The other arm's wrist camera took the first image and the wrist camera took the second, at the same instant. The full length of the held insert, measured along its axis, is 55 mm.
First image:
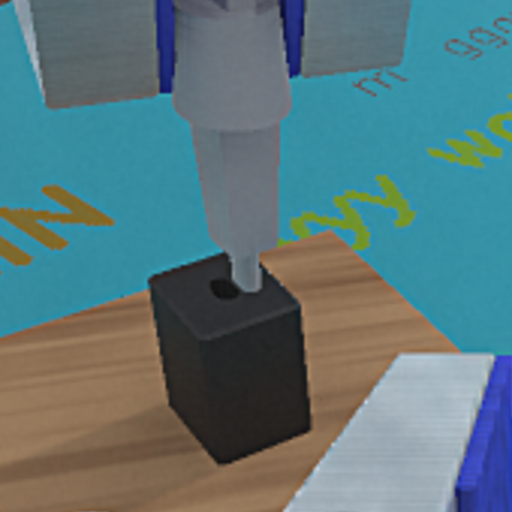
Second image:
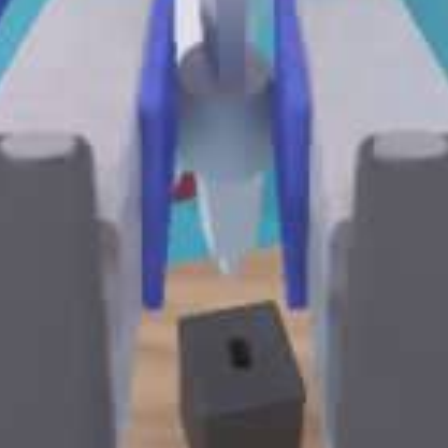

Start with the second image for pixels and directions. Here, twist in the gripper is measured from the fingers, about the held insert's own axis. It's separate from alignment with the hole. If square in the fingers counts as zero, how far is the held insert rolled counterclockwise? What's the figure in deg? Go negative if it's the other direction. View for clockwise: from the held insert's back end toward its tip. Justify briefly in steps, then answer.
Across its tip, its midline runs from (221,269) to (237,265)
Square in the fingers, that would run from (221,267) to (238,267)
So it's rolled about 16° counterclockwise
Answer: 16
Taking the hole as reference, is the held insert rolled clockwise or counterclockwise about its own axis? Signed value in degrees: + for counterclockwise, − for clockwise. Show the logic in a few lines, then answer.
Across its tip, its midline runs from (221,269) to (237,265)
Matched to the hole, that would run from (221,269) to (238,265)
So it's rolled about 2° counterclockwise
Answer: 2
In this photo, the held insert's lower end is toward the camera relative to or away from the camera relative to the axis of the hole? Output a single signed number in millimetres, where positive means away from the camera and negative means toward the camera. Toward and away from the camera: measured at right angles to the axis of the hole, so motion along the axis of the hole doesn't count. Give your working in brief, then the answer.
The second image: tip at (229,267), hole at (240,353)
The first image: tip at (246,282), hole at (223,289)
Let g be the gap along the axis, d the offset away from the second image's camera, and s the offset to the right in the second image
s ≈ -1.4 mm
In the second image it looks 8.9 mm out along the axis: 0.6 g + 0.8 d + 0.01 s = 8.9
In the first image it looks 0.4 mm out along the axis: 0.82 g - 0.57 d - 0.07 s = 0.4
Solving: g = 5.3 mm, d = 7.1 mm
Answer: 7.1
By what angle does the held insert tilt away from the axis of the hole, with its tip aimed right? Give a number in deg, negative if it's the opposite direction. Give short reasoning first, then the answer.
Tip at (229,267)
30 mm back along its center line: (223,60)
If it were straight, that would be at (234,58)
The difference has a component of 10.8 px left
At about 10.76 px/mm, that's 10.8 / 10.76 = 1.0 mm
Its back end leans asin(1.0 / 30) = 2° that way, so its tip points right
Answer: 2
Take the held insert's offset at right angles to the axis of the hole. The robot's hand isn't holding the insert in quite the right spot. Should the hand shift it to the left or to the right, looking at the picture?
It should shift it to the right.
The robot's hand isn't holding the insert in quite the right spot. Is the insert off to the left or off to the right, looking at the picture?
It's off to the left.
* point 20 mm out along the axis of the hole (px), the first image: (200,111)
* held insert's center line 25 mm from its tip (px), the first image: (227,39)
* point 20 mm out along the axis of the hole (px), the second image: (244,227)
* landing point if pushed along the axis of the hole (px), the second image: (229,298)
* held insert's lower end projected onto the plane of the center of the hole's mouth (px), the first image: (252,327)
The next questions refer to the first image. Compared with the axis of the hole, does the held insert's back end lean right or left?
right
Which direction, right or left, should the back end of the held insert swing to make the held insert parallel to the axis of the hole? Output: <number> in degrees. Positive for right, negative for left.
-2
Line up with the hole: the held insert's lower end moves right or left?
left
